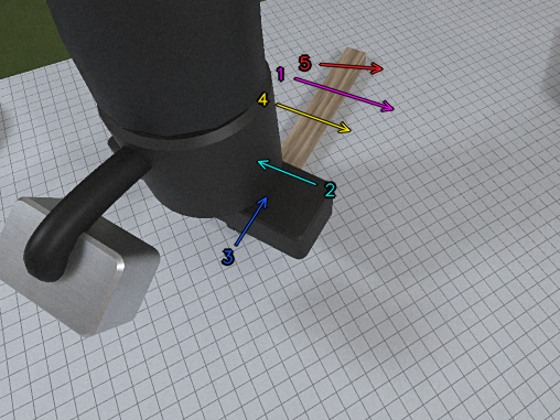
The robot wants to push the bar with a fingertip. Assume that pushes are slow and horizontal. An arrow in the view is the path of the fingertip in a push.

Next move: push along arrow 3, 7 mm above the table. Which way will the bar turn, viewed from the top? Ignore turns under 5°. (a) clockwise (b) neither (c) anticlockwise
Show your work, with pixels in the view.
The push goes from (236, 244) to (265, 198).
In the view, it goes mostly up.
The center of mass is at (314, 120).
The push's line passes through the center of mass.
Pushing up, through the center of mass, slides it with almost no turn.
Answer: b
